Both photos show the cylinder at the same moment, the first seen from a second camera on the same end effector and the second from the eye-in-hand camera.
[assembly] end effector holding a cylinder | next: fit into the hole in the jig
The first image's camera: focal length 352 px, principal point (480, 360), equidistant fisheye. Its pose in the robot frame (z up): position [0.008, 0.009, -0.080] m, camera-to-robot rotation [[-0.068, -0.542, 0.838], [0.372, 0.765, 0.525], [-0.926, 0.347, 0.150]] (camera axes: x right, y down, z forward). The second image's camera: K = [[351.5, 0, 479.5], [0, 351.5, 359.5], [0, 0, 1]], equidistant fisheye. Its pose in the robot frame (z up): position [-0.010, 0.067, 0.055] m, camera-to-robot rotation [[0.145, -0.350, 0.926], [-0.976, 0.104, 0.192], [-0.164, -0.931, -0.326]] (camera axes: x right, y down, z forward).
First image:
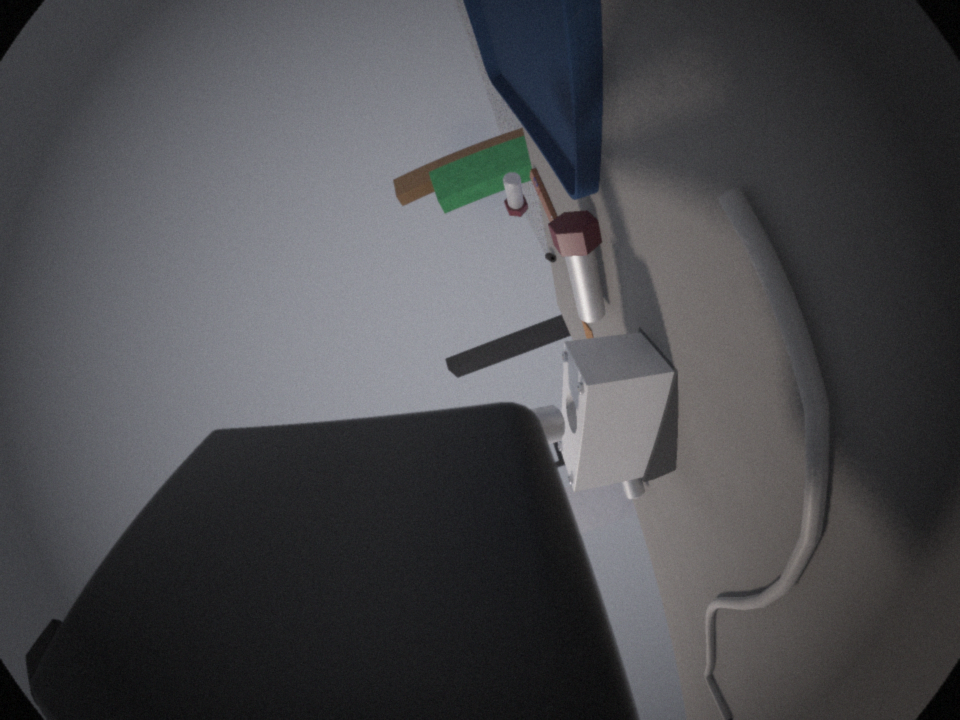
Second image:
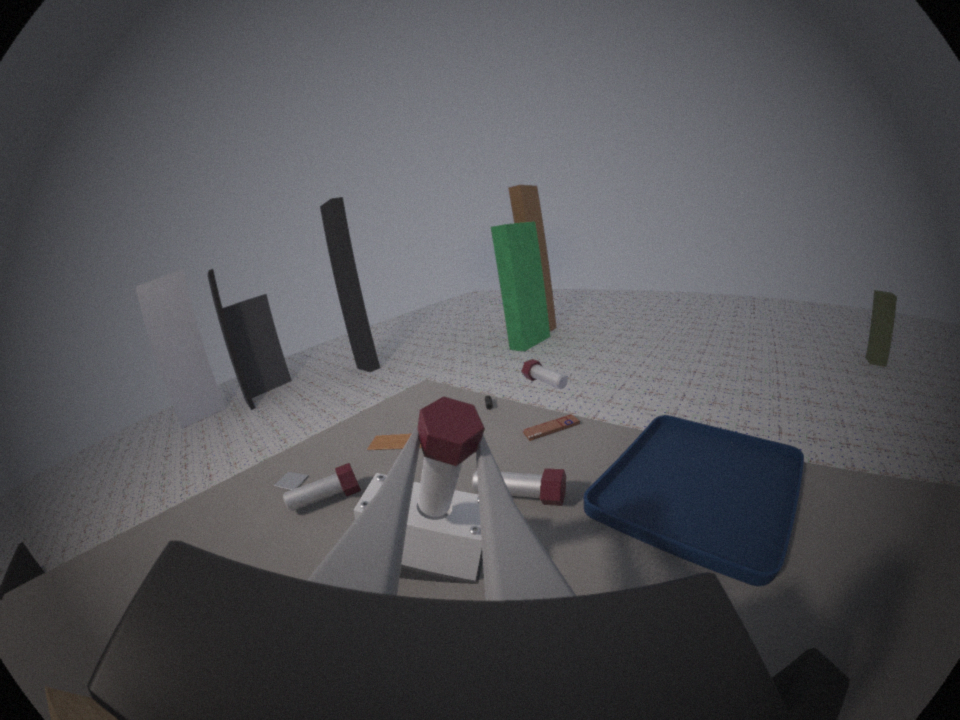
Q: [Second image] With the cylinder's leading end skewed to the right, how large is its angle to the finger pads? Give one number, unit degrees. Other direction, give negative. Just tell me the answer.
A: -5.1
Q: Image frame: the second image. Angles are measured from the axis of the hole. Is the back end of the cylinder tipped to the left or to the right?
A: right
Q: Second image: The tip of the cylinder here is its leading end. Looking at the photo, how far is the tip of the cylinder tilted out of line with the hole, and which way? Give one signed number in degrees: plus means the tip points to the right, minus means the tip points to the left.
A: -4.7°
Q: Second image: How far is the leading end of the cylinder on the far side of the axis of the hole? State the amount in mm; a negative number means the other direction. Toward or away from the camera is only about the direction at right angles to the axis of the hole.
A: -6.1
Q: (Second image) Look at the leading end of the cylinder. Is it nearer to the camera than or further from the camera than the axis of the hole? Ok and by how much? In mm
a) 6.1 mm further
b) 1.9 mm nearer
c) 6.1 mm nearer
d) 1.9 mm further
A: c
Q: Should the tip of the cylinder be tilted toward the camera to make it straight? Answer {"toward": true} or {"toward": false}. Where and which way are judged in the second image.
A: {"toward": true}
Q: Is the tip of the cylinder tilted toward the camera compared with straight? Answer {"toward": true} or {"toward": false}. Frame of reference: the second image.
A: {"toward": false}
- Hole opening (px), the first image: (571, 413)
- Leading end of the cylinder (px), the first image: (558, 422)
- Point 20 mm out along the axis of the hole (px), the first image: (533, 419)
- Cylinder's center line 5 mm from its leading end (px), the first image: (549, 424)
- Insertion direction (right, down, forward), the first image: [0.99, -0.13, 0.00]
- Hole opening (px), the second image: (434, 506)
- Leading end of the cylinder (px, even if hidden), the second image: (433, 504)
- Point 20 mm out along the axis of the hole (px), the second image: (435, 483)
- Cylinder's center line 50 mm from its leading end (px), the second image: (445, 451)
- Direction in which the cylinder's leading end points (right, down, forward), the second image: [-0.20, 0.80, 0.57]
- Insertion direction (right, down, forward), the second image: [-0.11, 0.92, 0.37]
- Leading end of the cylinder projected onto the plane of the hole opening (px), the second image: (433, 514)
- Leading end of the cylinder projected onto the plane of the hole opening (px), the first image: (574, 419)
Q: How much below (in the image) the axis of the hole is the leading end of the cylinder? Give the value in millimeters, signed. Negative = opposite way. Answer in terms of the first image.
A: 3.6
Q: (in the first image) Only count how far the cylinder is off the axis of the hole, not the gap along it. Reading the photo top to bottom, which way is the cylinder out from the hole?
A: Toward the bottom
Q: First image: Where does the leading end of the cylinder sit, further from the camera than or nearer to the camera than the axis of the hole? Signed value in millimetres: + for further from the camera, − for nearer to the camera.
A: -5.0
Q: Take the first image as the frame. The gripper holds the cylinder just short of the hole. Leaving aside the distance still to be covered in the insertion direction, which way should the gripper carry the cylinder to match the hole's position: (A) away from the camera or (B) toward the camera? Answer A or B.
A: A
